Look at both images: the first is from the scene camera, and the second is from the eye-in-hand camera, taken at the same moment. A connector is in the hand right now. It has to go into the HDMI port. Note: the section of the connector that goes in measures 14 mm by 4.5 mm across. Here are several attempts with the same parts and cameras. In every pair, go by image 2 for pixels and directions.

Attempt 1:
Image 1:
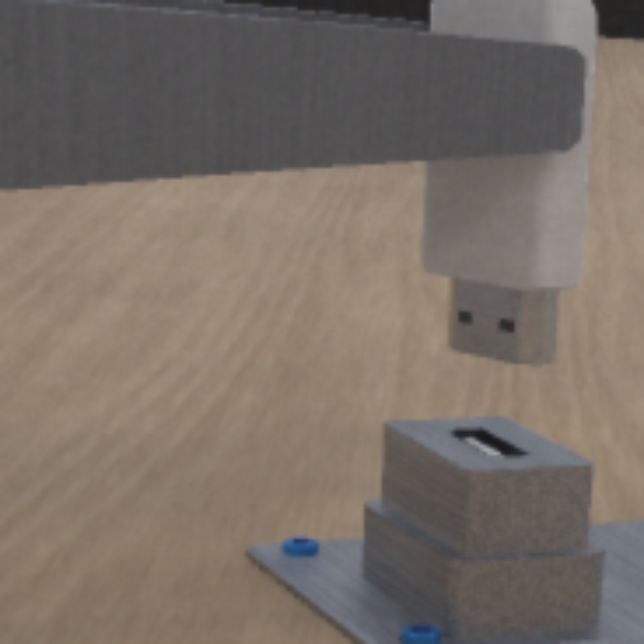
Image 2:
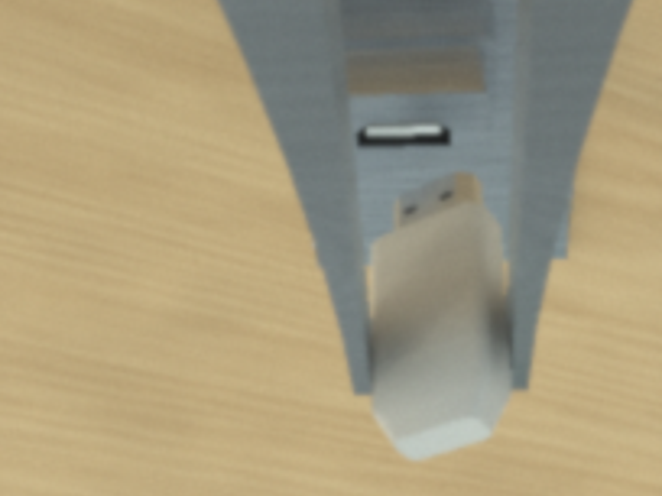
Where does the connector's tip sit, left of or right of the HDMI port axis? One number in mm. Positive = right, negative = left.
4.6

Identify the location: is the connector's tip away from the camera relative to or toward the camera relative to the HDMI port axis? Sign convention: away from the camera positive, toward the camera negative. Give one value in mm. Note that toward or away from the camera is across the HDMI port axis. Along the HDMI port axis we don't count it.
2.7
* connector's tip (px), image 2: (434, 190)
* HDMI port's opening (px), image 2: (403, 134)
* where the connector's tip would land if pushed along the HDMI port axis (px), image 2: (432, 146)

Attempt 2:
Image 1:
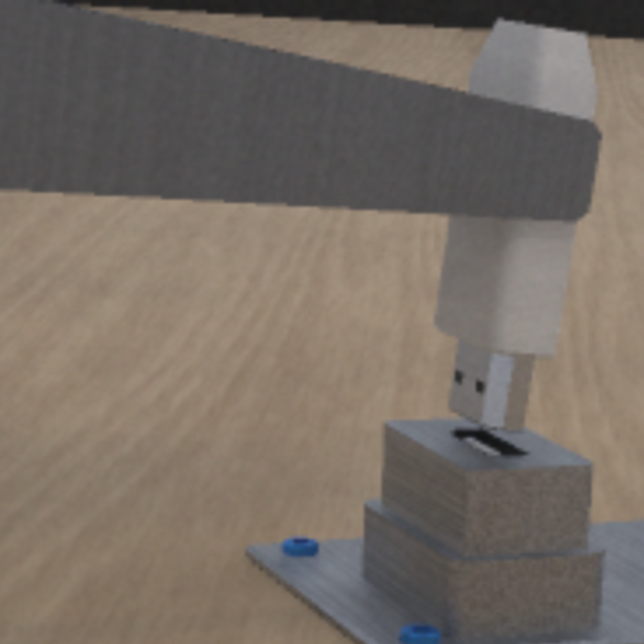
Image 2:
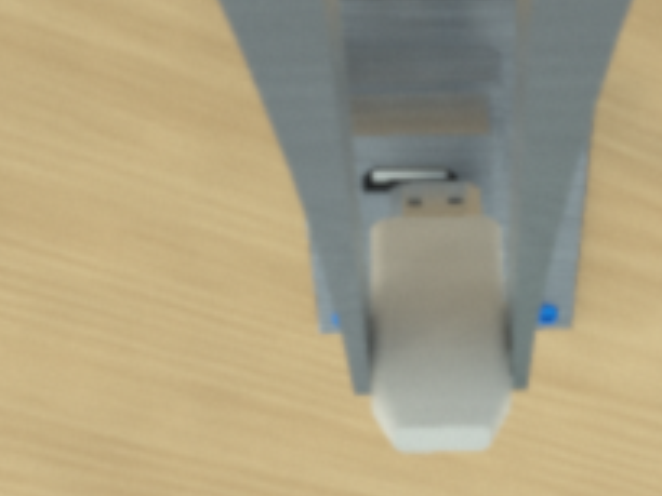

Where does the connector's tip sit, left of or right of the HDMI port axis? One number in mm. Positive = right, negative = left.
3.8

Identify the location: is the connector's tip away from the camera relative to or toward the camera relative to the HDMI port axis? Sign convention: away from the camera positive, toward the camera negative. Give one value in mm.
0.9
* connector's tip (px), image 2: (434, 190)
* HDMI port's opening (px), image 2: (409, 178)
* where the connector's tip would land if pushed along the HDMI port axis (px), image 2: (434, 183)

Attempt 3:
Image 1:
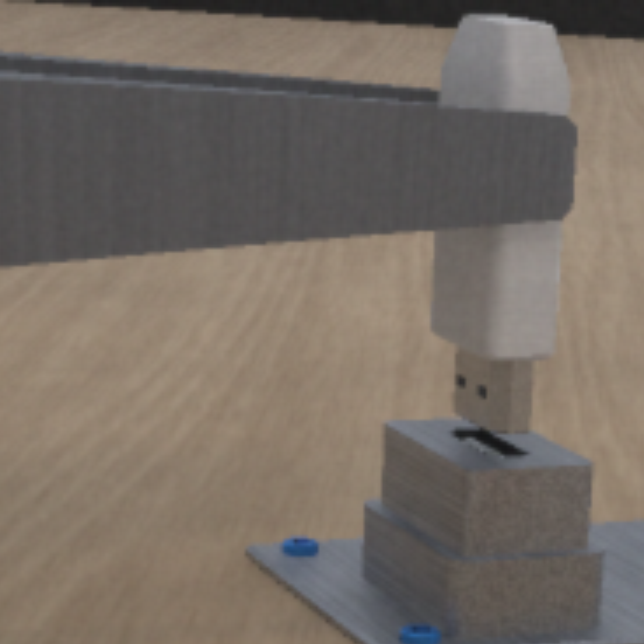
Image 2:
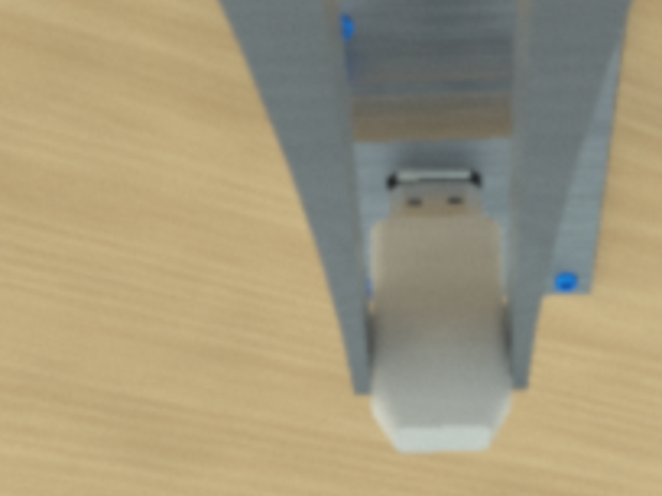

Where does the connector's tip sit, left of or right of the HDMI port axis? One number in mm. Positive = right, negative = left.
0.0

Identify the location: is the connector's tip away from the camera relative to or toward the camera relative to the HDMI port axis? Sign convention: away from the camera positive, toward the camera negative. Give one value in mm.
0.0
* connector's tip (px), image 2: (434, 190)
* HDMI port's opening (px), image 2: (434, 179)
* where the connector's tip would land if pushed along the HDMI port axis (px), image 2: (434, 179)

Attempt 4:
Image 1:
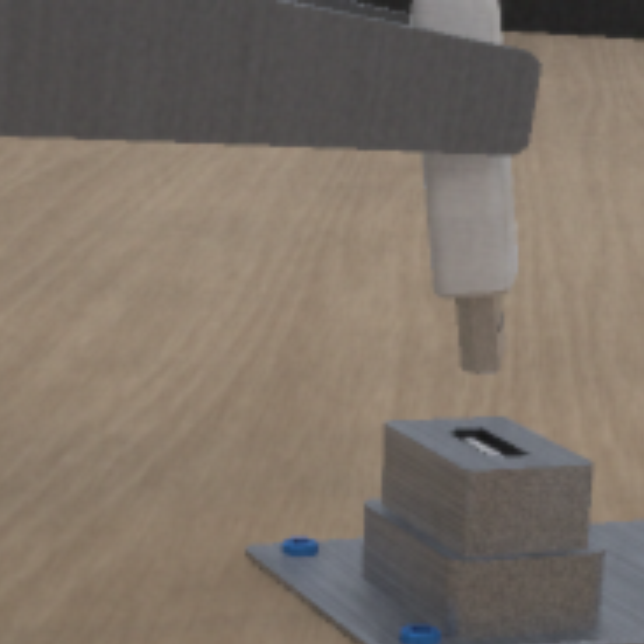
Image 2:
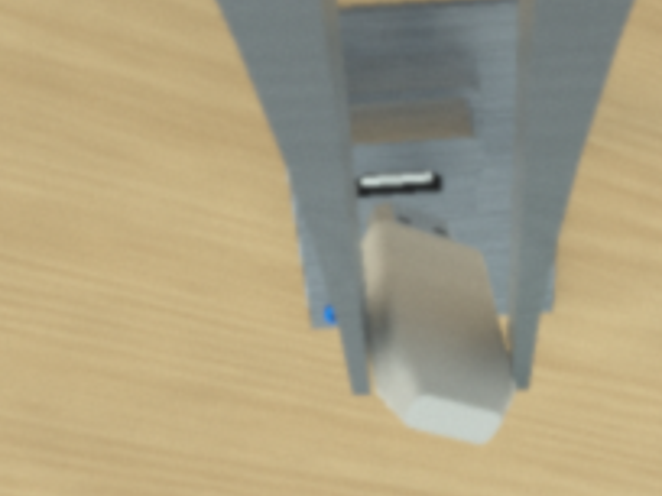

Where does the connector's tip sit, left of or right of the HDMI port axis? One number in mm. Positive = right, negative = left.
2.0
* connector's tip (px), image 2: (412, 220)
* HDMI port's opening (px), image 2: (397, 182)
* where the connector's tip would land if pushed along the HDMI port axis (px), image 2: (409, 182)

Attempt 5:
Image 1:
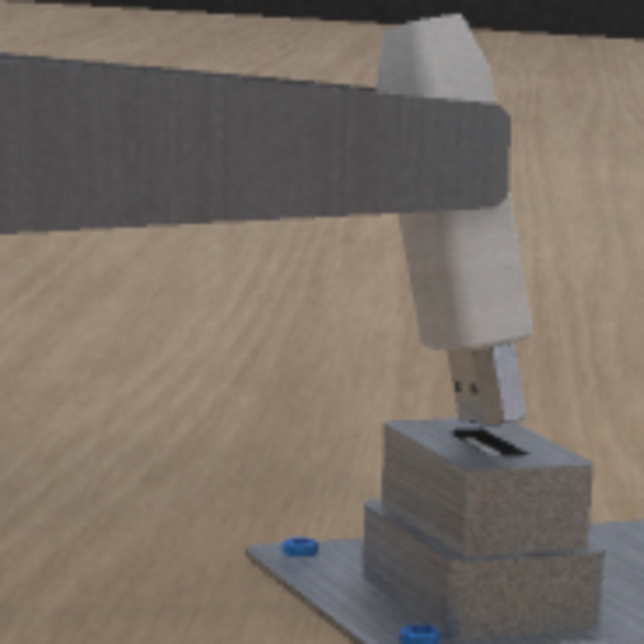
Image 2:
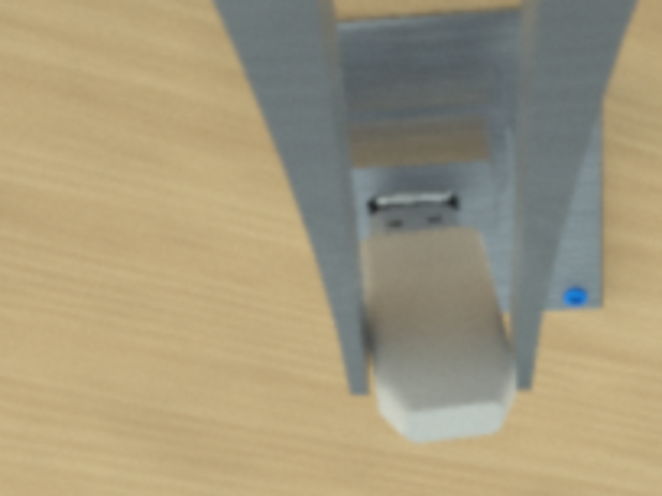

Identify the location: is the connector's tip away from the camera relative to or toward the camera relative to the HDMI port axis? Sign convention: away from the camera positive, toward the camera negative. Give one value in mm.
0.3
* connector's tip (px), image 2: (412, 216)
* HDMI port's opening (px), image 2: (412, 202)
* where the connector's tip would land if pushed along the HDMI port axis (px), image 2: (412, 203)

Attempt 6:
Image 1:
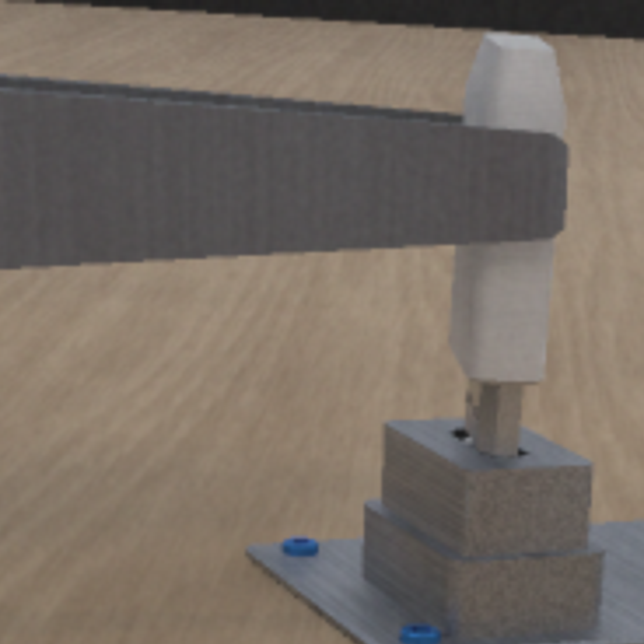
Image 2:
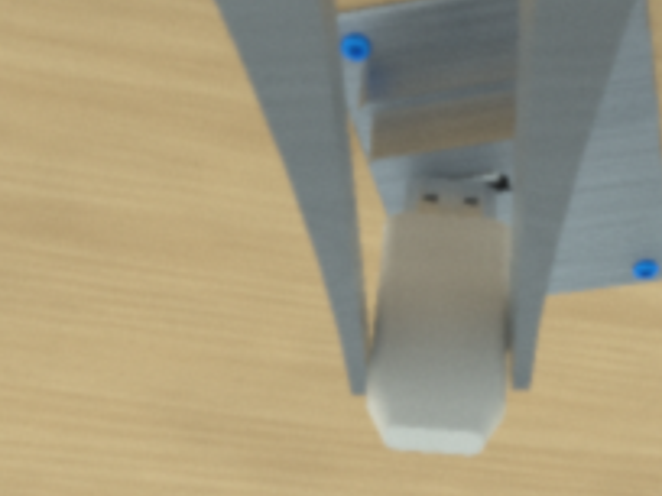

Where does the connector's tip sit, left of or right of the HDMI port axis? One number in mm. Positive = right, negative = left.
-1.6

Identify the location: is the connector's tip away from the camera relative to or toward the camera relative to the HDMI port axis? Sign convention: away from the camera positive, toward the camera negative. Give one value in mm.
-0.1
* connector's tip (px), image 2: (451, 188)
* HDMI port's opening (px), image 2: (462, 186)
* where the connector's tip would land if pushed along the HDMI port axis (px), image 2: (451, 185)
